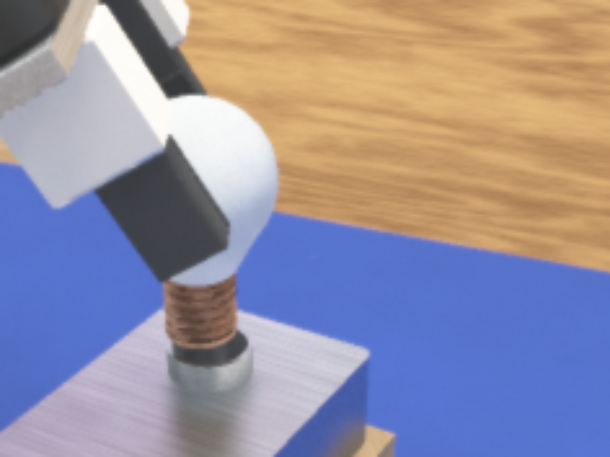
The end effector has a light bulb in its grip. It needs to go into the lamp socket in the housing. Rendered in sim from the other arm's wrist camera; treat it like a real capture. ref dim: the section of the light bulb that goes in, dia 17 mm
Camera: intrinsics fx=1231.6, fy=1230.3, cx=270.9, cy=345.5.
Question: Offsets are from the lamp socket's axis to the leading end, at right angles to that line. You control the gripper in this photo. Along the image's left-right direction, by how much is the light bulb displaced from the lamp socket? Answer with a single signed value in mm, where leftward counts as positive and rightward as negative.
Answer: +1.9 mm
